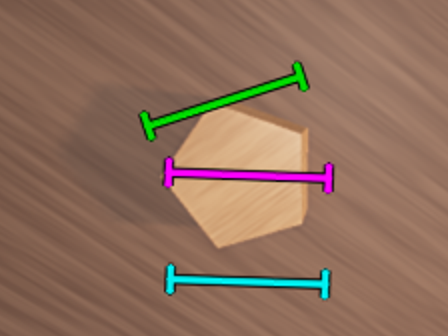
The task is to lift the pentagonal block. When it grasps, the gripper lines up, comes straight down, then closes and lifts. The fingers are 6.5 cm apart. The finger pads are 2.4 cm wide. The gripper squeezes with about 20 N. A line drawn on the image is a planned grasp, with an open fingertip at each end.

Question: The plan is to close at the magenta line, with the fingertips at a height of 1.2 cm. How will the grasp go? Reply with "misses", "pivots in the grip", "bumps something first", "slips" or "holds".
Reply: holds
